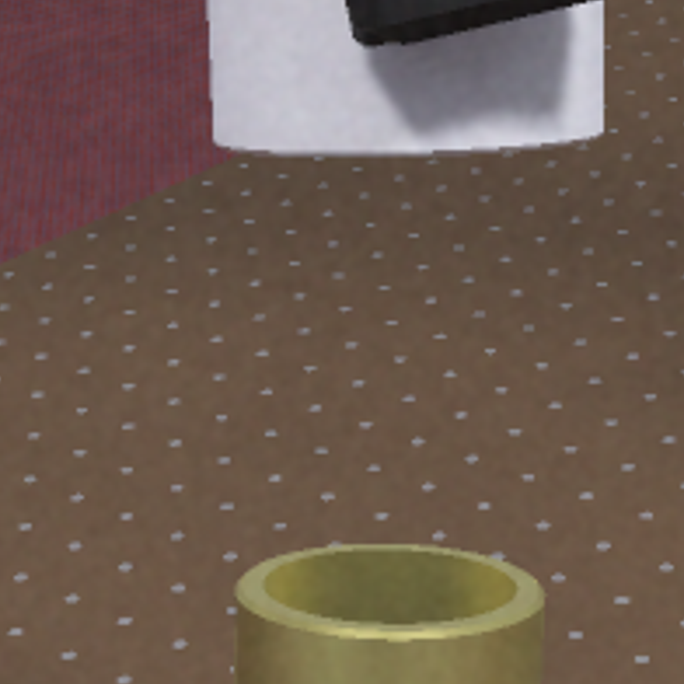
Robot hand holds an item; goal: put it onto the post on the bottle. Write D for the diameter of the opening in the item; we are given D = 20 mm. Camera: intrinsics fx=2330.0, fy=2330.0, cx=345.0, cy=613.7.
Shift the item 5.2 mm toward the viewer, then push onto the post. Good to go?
No. Swing the item's tail end 3 degrees to the right, pivoting on its leading end. Then make that move, and push it straight on.
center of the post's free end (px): [390, 584]
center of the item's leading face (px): [408, 140]
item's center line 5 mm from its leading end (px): [406, 52]
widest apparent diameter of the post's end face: 310 px
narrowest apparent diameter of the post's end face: 91 px
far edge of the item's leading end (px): [408, 125]
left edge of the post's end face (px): [235, 581]
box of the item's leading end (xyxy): [214, 124, 602, 158]
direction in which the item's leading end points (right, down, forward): [0.03, 0.96, 0.28]
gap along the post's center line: 25.7 mm
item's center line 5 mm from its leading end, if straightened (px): [410, 52]
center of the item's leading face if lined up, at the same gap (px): [399, 150]
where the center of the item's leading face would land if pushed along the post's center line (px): [398, 560]
